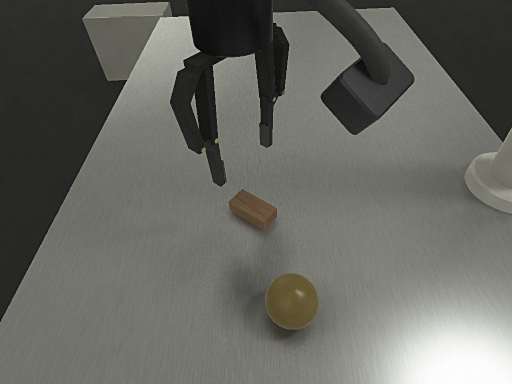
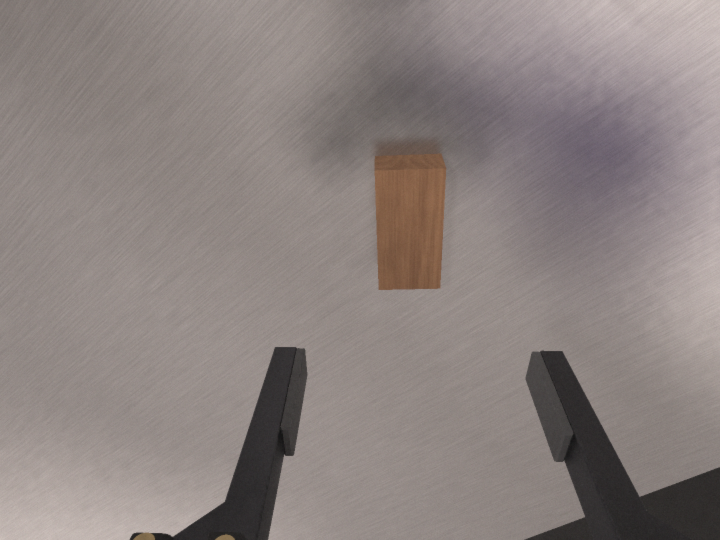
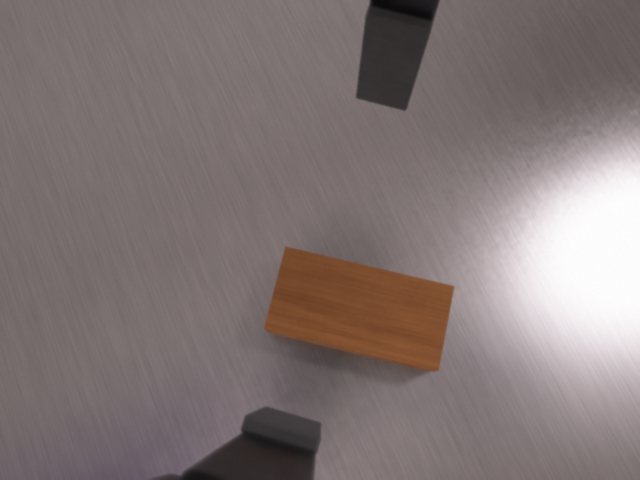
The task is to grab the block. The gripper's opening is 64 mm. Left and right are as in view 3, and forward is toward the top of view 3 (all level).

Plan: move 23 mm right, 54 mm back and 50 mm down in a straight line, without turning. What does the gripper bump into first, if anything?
Nothing
